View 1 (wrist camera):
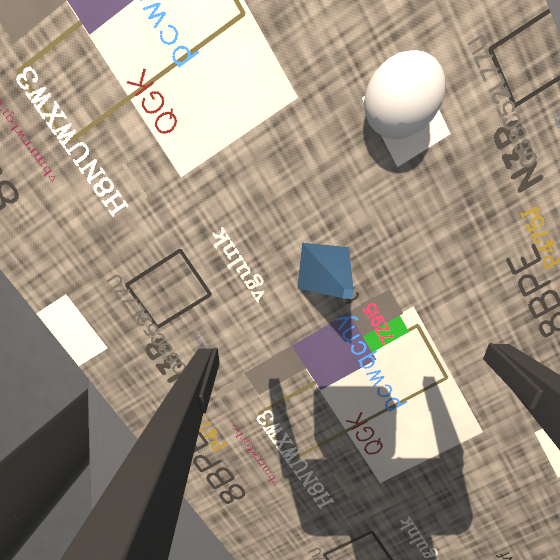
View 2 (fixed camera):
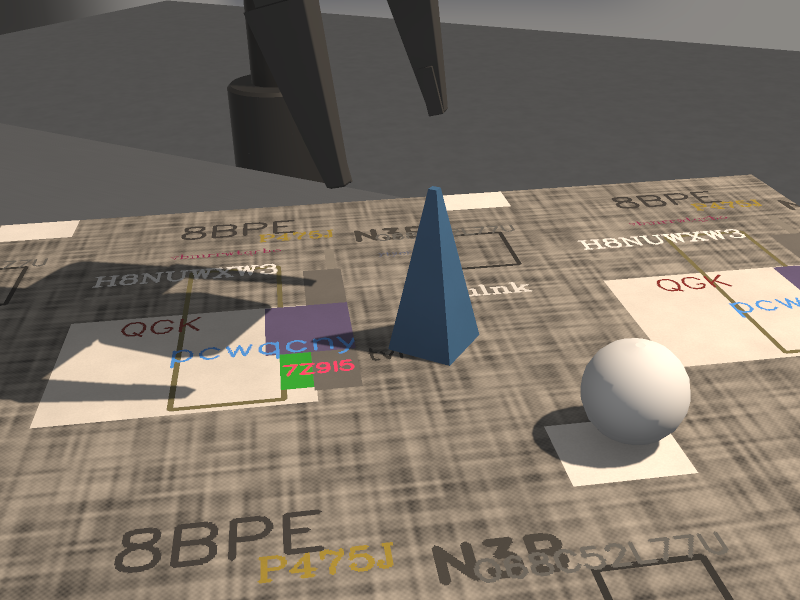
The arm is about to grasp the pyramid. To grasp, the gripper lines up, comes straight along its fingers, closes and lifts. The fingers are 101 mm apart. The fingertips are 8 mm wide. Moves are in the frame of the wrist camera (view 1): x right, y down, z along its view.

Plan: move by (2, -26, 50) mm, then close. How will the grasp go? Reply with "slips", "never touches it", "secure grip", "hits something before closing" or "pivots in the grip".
secure grip

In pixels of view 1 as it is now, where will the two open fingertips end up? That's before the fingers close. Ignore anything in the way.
(241, 285) and (423, 282)
